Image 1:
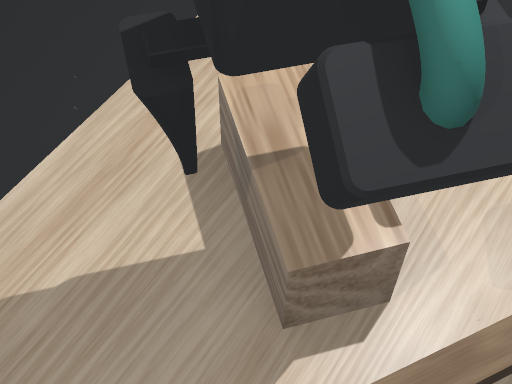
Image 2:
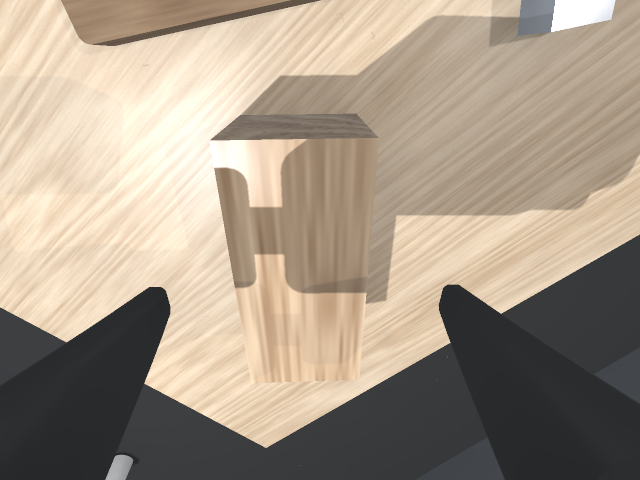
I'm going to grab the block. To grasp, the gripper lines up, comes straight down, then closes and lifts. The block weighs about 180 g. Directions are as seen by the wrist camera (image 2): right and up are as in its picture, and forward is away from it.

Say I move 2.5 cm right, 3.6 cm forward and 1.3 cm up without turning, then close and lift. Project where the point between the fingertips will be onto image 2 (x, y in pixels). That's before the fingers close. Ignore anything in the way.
[365, 256]

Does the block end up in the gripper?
No.

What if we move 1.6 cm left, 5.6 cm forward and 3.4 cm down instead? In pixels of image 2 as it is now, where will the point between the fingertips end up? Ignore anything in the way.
[280, 342]

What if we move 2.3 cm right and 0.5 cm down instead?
[371, 313]
